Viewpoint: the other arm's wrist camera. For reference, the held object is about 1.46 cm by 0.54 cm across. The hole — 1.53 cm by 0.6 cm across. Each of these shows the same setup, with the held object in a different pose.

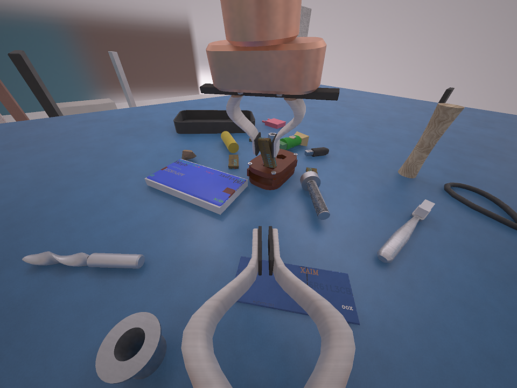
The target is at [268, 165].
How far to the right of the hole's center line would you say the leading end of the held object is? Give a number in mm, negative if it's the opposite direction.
2
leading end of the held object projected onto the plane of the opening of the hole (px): [270, 168]

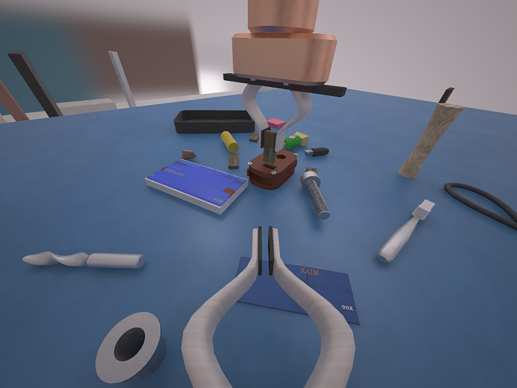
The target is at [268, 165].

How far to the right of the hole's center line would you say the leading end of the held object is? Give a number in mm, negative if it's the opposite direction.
0
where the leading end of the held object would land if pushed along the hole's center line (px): [268, 165]

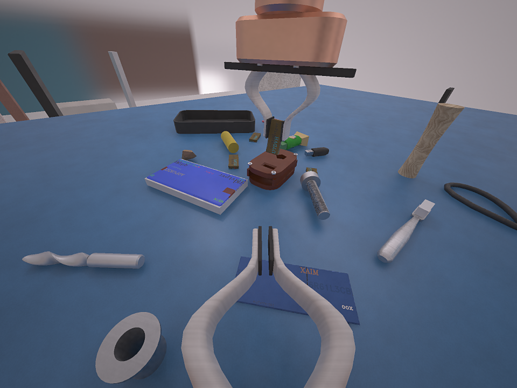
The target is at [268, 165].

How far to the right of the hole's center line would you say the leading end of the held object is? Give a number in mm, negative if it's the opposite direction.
3
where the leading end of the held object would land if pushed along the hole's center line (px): [271, 166]

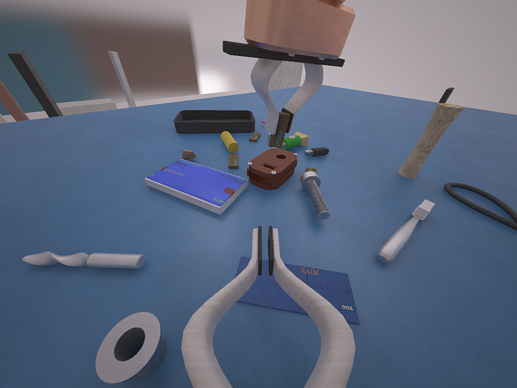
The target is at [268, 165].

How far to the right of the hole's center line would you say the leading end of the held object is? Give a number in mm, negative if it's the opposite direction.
5
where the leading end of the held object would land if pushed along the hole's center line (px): [272, 167]

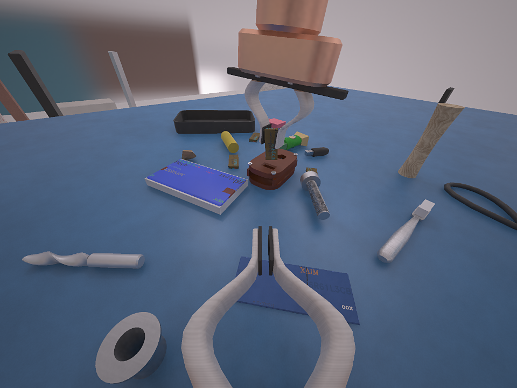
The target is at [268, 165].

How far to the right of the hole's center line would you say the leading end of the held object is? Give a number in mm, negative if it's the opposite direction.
3
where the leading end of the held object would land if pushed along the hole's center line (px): [271, 164]

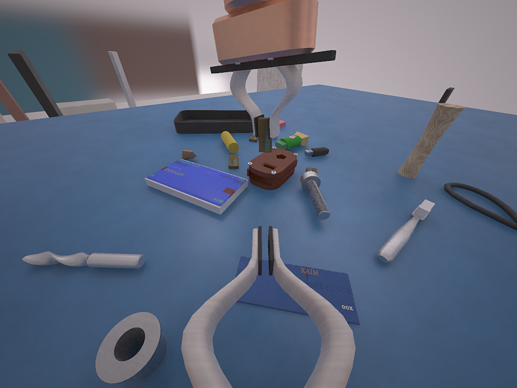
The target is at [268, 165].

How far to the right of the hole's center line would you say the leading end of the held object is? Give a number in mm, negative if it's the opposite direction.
-5
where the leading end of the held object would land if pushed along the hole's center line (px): [264, 166]

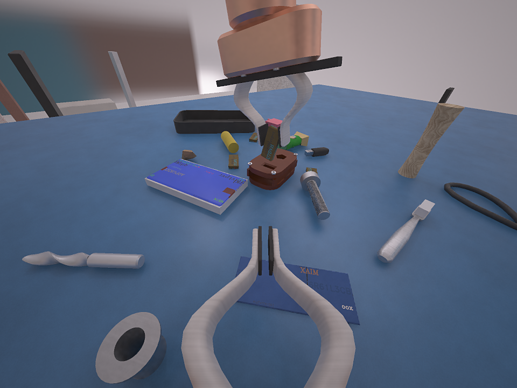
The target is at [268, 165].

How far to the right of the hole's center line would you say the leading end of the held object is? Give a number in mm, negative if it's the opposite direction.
-3
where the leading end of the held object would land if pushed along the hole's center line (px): [266, 167]

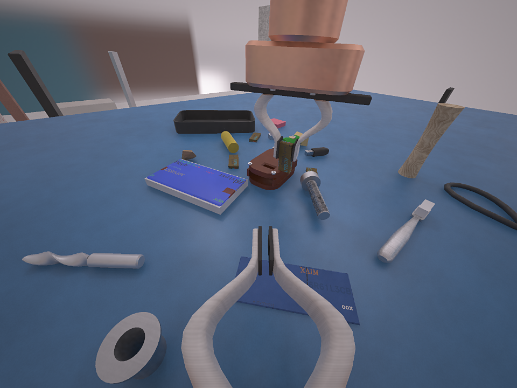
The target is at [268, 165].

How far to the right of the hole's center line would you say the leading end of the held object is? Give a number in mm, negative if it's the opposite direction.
20
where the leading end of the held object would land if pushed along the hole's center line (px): [284, 171]
